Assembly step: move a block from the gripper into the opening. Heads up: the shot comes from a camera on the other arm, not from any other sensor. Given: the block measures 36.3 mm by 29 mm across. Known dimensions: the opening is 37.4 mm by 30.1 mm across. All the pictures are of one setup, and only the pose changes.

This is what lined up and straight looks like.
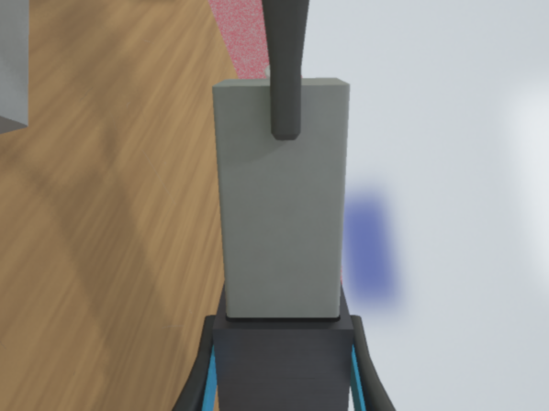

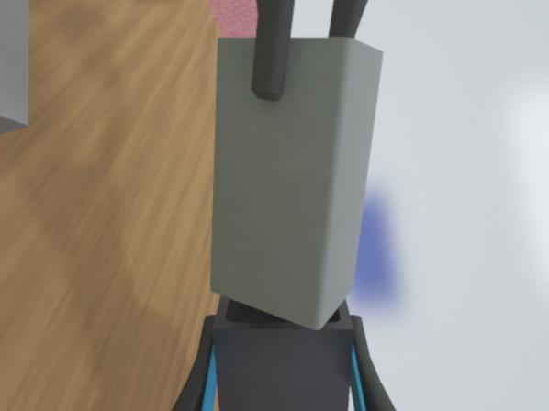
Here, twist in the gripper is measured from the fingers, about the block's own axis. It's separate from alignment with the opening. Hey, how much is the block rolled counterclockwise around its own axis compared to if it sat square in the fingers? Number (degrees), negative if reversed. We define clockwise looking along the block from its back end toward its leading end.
4

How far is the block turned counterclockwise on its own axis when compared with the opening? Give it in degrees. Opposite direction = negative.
-29

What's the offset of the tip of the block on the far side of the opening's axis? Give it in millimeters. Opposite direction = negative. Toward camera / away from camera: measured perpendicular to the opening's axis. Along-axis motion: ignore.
-14.0

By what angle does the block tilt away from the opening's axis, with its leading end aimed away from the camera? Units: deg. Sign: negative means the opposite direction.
-5
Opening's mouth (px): (282, 294)
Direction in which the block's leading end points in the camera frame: [-0.07, 0.97, 0.25]
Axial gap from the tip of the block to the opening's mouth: 11.7 mm

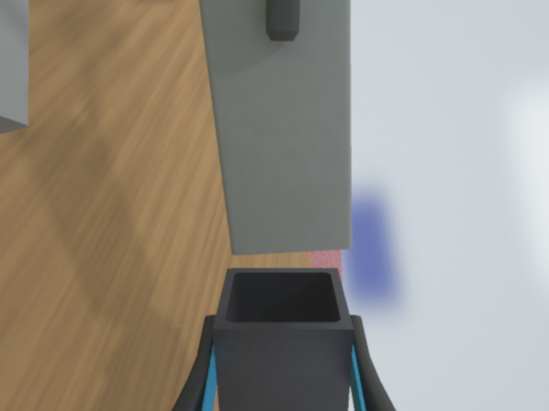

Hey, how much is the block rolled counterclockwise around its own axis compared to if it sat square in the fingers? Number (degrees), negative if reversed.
0

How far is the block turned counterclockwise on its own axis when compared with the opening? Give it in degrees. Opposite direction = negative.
0

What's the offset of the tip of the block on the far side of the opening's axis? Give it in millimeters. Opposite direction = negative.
-0.6

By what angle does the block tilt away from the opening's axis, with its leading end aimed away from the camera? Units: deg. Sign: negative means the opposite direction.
1
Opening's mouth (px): (282, 294)
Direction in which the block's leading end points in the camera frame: [0.08, 0.93, 0.36]
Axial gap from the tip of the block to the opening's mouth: 25.4 mm

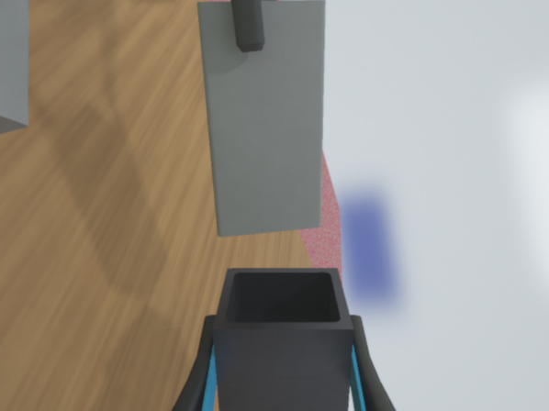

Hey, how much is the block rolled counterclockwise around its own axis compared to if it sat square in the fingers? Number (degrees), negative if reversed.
17

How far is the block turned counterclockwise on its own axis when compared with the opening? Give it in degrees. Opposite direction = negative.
10

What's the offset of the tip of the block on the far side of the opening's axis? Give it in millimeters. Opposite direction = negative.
17.3

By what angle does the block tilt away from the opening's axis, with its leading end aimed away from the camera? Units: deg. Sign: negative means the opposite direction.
2
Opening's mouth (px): (282, 294)
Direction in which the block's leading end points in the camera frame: [0.03, 0.93, 0.37]
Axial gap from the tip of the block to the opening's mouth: 23.5 mm

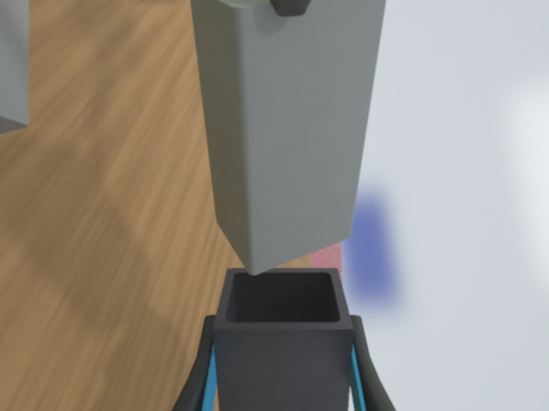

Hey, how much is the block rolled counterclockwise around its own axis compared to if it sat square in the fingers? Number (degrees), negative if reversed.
29

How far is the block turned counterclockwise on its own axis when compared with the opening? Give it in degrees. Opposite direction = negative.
29

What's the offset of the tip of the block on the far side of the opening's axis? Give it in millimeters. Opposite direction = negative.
-0.3

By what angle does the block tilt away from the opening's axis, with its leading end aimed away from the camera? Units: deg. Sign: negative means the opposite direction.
17
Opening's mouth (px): (282, 294)
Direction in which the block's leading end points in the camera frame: [0.01, 0.81, 0.59]
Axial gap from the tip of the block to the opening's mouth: 26.3 mm

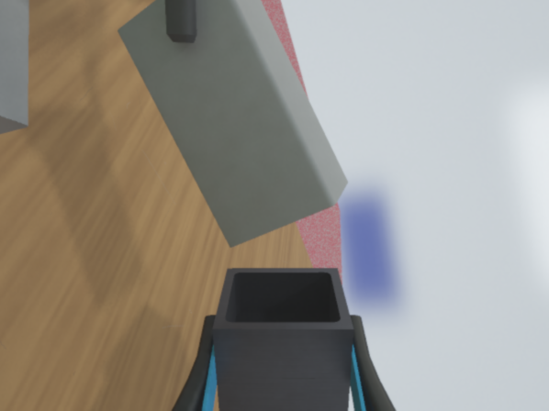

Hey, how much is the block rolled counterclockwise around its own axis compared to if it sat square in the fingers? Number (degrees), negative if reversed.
2

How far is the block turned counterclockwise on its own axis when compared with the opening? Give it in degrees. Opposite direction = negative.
-16

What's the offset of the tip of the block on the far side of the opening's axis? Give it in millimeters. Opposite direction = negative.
-2.2

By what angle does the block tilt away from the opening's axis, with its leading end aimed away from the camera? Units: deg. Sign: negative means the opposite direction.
-13
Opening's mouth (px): (282, 294)
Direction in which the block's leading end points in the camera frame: [0.45, 0.89, 0.09]
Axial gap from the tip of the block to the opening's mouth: 32.2 mm

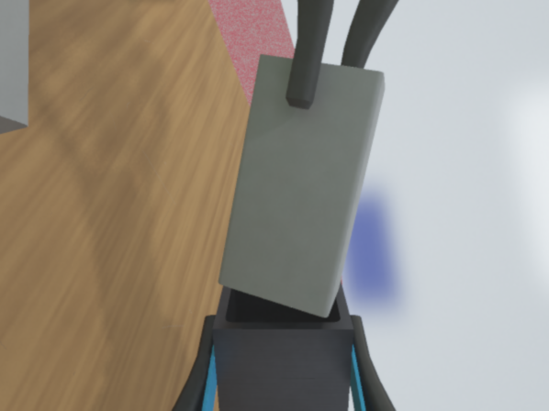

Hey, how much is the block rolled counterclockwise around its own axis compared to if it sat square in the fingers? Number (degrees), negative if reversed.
11

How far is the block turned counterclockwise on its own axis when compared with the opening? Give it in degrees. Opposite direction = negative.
-17

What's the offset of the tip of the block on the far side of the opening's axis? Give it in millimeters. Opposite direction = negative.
-3.4

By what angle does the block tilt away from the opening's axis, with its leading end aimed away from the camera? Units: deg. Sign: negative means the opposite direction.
-11
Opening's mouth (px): (282, 294)
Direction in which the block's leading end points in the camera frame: [-0.19, 0.97, 0.14]
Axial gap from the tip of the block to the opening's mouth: 6.0 mm
